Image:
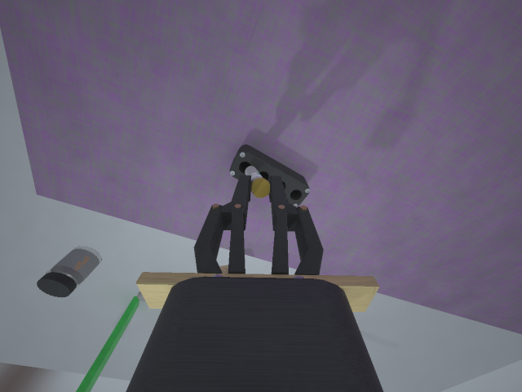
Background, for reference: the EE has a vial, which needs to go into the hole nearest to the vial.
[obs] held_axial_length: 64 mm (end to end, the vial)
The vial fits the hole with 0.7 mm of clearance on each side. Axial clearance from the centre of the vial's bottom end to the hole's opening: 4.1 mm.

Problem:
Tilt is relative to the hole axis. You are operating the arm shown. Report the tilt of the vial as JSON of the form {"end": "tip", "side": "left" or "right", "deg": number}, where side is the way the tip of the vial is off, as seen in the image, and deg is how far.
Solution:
{"end": "tip", "side": "left", "deg": 10}
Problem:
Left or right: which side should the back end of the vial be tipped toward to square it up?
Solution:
Left
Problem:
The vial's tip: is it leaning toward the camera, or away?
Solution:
away
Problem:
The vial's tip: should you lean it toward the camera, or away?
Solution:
toward
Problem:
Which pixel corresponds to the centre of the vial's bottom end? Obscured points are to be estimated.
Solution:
(250, 171)
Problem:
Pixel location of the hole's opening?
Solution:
(245, 167)
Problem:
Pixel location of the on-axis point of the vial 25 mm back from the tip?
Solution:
(254, 177)
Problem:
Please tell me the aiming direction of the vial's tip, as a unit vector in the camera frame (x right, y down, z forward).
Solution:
[-0.20, -0.36, 0.91]
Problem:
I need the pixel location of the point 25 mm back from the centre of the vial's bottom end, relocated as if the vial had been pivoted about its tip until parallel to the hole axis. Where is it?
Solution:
(249, 180)
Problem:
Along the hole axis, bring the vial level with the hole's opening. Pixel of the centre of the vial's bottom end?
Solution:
(250, 170)
